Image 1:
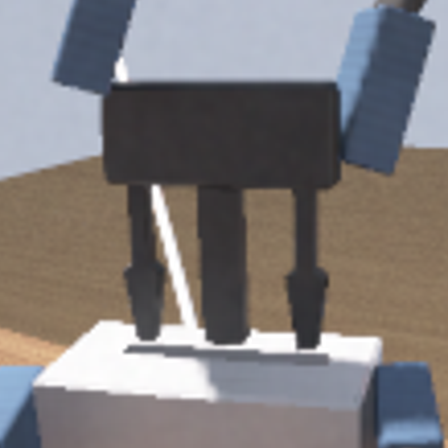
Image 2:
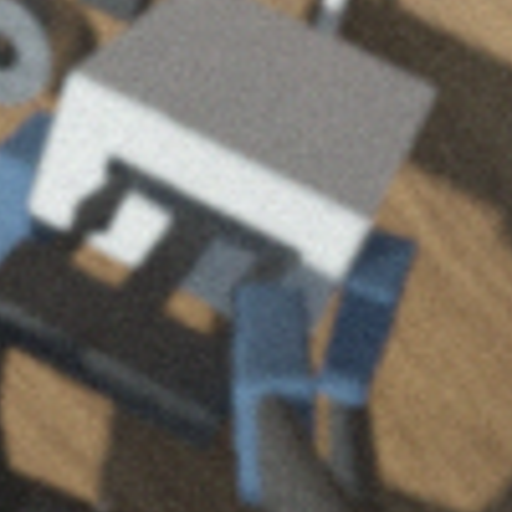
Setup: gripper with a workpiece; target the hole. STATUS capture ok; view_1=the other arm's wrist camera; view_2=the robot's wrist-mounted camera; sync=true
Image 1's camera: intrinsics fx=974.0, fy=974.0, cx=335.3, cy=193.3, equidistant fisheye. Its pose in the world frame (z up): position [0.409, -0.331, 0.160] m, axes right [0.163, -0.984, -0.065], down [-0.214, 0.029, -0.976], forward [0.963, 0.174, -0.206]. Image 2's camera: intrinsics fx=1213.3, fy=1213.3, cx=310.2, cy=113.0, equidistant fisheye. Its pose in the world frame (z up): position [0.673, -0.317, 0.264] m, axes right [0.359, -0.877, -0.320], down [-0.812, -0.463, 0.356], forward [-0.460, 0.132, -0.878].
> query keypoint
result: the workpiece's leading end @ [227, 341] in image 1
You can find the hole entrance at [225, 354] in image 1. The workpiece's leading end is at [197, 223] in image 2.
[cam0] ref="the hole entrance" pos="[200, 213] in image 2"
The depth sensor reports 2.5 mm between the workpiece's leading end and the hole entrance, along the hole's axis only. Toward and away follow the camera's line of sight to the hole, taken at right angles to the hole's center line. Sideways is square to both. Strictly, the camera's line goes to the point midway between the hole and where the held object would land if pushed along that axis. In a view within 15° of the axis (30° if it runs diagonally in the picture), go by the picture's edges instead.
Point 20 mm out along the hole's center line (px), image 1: [219, 243]
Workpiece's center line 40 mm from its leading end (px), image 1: [217, 109]
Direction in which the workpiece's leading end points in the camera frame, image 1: [0.01, 0.98, 0.22]
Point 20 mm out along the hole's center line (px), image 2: [155, 271]
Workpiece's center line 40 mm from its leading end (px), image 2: [97, 355]
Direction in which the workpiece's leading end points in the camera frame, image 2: [0.27, -0.38, 0.88]
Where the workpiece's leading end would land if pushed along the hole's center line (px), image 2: [203, 216]
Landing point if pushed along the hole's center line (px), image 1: [227, 355]
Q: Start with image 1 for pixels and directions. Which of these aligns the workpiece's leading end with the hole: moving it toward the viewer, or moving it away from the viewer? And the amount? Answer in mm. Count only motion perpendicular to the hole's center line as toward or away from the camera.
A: Away, 0.6 mm
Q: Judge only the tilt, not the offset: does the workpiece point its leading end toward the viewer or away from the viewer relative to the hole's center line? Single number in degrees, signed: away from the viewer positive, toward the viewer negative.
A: 0
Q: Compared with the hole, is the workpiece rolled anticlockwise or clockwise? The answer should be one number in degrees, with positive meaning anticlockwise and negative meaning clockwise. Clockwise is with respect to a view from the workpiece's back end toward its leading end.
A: 0
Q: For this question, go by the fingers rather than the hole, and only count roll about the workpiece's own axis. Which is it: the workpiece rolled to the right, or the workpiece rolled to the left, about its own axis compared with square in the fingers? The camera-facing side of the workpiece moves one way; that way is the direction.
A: Left
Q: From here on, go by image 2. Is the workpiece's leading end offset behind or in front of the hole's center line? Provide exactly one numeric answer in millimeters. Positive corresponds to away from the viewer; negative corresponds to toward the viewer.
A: 0.3
